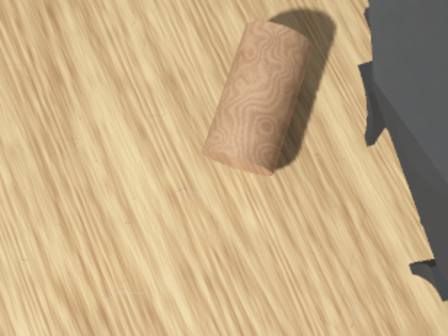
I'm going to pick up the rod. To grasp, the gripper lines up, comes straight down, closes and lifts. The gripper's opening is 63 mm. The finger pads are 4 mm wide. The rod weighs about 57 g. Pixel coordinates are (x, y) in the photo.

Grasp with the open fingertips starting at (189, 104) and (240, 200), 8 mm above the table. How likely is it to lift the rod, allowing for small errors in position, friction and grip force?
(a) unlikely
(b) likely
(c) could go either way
a
